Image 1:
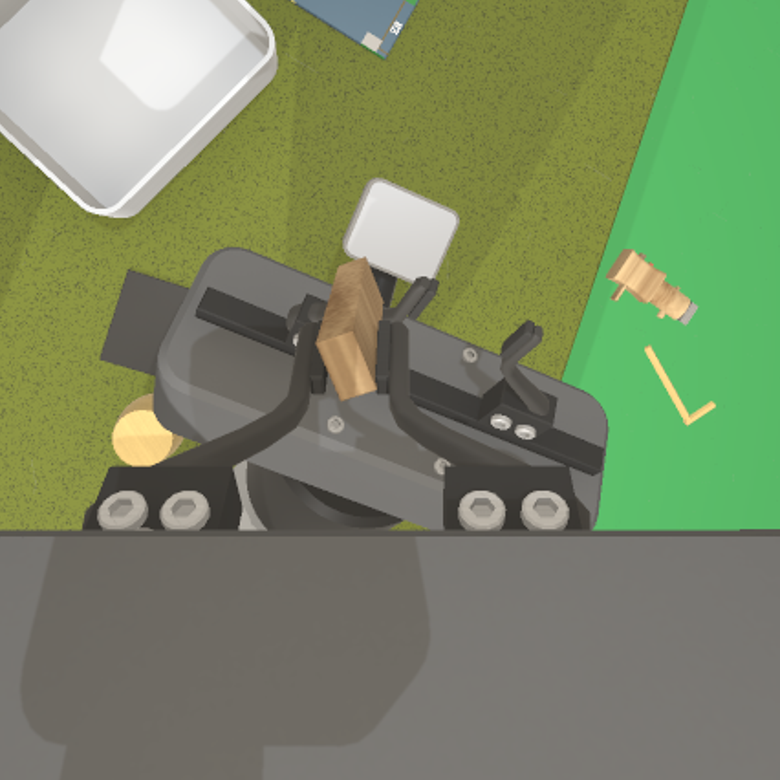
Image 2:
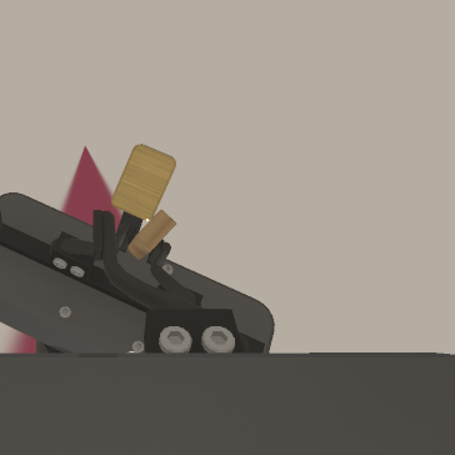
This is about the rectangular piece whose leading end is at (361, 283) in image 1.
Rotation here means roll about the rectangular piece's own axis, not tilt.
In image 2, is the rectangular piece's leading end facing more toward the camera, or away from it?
Toward
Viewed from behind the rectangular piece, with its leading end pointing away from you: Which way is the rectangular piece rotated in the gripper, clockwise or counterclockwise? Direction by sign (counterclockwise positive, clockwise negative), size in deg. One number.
19
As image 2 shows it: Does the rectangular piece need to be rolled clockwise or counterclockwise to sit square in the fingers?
Counterclockwise
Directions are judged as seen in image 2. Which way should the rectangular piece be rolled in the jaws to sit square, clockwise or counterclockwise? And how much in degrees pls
19 degrees counterclockwise
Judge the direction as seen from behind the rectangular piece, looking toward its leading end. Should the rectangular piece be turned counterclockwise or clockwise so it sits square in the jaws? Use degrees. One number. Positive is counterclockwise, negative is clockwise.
-19
